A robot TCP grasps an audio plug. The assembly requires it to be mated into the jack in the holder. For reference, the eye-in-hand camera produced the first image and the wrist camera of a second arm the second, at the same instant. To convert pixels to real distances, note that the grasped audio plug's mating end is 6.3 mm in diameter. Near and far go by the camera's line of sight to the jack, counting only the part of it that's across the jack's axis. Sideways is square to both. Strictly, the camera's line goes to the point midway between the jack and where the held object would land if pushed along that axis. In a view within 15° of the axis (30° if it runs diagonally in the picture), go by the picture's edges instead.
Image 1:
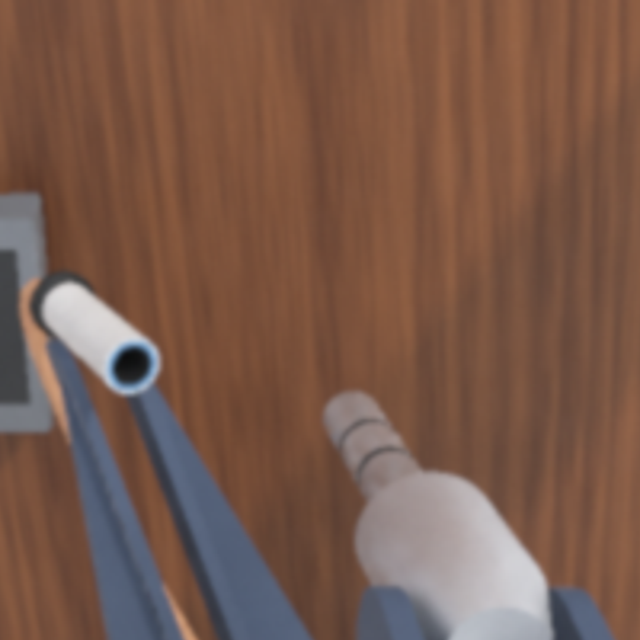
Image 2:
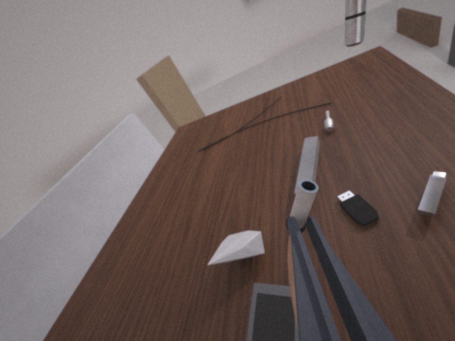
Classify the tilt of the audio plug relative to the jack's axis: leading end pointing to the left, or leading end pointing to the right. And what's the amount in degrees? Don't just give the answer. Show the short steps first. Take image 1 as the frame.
Leading end at (349, 413)
30 mm back along its center line: (425, 535)
If it were straight, that would be at (512, 528)
The difference has a component of 79.9 px to the left
At about 9.06 px/mm, that's 79.9 / 9.06 = 8.8 mm
Its rear end leans asin(8.8 / 30) = 17° that way, so its leading end points to the right
Final answer: 17 degrees right

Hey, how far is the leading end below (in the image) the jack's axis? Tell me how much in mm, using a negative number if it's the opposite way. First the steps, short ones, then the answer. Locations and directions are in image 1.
Leading end at (349, 413), jack at (131, 365)
Gap along the axis ≈ 61.6 mm
Pushed straight in, it lands at (144, 269)
Its miss has a component of 95.5 px toward the top of the picture
Scale that way ≈ 5.89 px/mm
Offset = 95.5 / 5.89 = 16.2 mm
Final answer: -16.2
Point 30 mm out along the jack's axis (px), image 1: (212, 437)
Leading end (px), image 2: (354, 44)
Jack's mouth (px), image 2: (308, 185)
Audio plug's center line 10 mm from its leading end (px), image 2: (355, 13)
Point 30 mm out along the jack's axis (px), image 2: (325, 135)
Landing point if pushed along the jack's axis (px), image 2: (313, 168)
